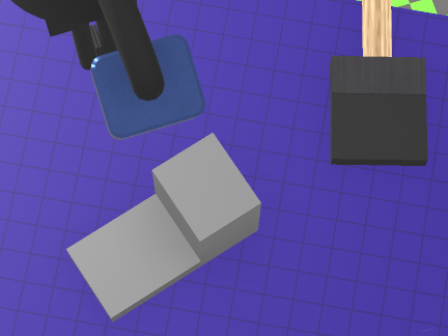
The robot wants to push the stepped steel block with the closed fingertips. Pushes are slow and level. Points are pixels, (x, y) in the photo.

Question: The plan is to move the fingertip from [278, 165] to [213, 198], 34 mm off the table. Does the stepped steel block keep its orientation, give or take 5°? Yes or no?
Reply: Yes
